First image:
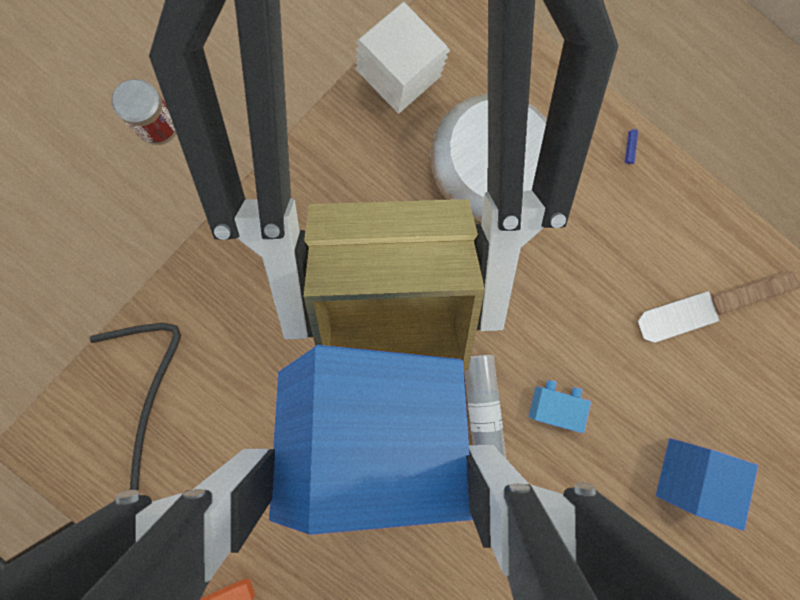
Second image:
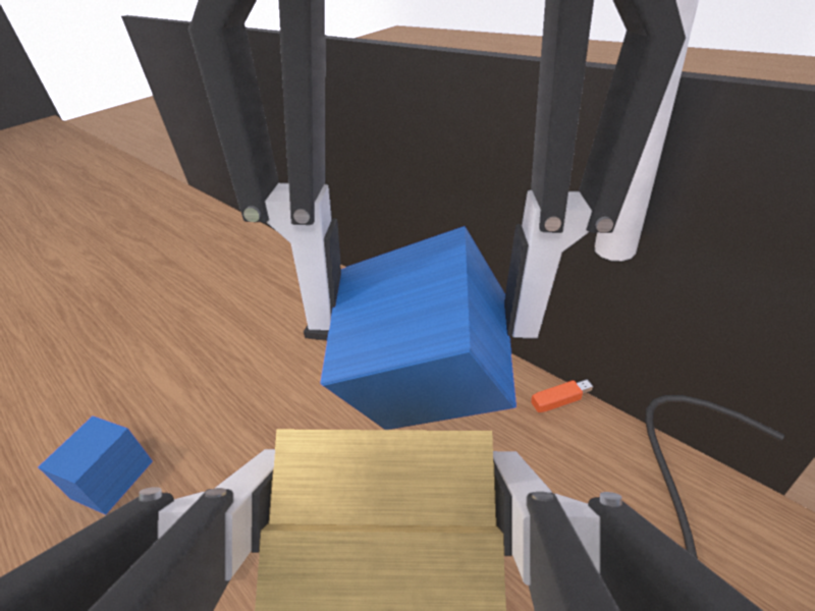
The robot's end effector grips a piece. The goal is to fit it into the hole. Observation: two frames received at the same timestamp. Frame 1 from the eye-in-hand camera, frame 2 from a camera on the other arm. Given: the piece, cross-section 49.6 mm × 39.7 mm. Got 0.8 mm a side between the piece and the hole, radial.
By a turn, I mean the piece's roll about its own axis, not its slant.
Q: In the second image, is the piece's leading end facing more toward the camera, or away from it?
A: Toward

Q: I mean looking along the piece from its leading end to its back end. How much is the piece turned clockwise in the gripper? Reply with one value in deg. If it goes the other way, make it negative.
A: -28

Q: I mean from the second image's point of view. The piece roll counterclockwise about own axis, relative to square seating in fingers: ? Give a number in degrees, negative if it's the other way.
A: 28
